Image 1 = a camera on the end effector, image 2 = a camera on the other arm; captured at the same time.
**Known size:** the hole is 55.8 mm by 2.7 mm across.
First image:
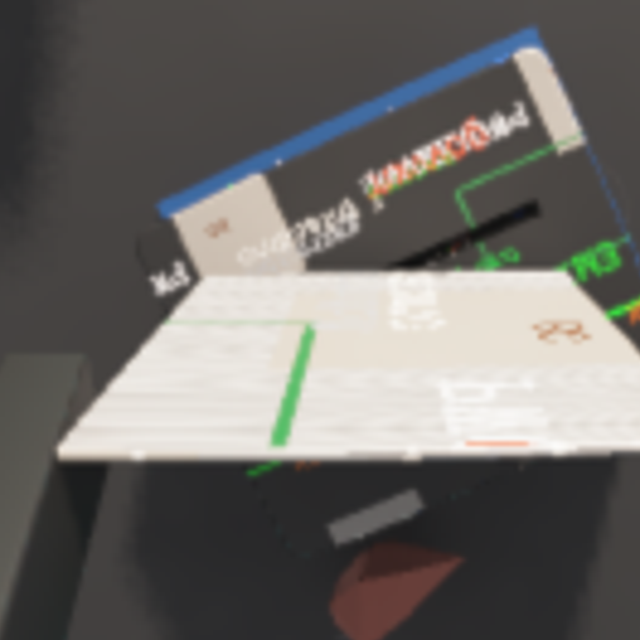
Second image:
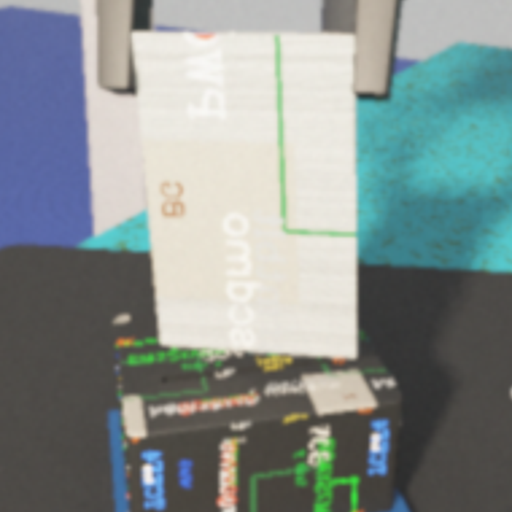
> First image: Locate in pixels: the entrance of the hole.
[375, 280]

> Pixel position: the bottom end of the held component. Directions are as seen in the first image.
[384, 276]

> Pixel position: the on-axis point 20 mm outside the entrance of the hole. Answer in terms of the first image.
[366, 305]

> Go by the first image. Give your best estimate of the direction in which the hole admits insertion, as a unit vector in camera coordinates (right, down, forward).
[0.04, -0.17, 0.98]

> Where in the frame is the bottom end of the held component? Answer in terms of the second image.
[257, 351]

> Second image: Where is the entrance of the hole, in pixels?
[264, 368]

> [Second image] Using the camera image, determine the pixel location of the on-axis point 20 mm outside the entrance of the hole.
[265, 303]

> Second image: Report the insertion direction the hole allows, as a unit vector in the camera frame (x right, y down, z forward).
[-0.04, 0.93, 0.35]

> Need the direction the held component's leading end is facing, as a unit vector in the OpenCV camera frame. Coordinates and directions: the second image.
[0.02, 0.94, 0.35]

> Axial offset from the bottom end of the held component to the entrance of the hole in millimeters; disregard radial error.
6.2 mm

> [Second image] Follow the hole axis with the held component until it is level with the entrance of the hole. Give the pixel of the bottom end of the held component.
[257, 370]

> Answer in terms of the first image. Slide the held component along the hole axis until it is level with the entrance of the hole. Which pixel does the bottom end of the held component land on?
[386, 269]

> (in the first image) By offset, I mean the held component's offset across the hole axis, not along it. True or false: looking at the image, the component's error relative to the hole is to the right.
True

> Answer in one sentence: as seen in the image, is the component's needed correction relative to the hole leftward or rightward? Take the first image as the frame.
Its needed correction is leftward.

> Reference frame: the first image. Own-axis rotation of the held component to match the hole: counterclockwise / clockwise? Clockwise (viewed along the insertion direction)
Counterclockwise

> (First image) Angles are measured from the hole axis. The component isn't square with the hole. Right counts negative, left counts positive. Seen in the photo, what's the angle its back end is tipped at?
-3°

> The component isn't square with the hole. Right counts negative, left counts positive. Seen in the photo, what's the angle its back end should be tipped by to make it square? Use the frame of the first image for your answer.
3°
